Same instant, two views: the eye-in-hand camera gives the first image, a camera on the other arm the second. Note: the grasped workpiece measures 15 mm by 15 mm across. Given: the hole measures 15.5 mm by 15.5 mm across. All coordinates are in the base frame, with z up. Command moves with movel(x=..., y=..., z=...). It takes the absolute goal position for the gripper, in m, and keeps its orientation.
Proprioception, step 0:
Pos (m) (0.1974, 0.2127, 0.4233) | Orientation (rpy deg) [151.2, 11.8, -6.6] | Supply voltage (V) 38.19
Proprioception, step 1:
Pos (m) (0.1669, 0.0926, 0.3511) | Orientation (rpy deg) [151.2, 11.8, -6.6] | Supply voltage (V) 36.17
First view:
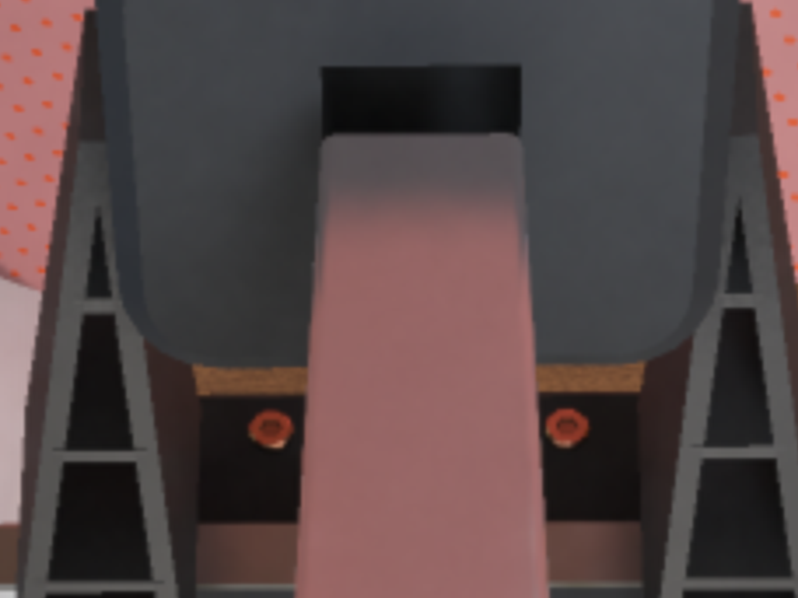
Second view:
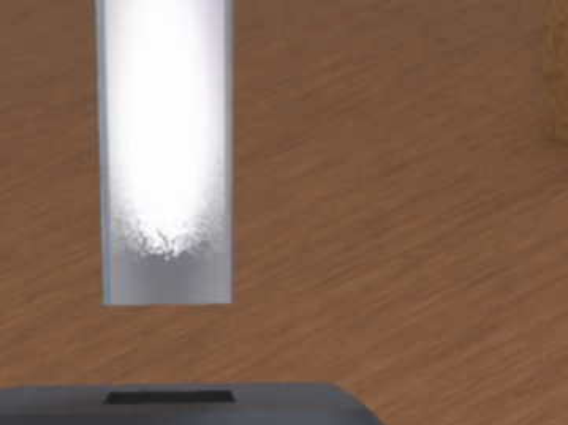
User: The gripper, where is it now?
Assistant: (0.1669, 0.0926, 0.3511)
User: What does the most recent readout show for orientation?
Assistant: [151.2, 11.8, -6.6]
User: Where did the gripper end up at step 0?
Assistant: (0.1974, 0.2127, 0.4233)
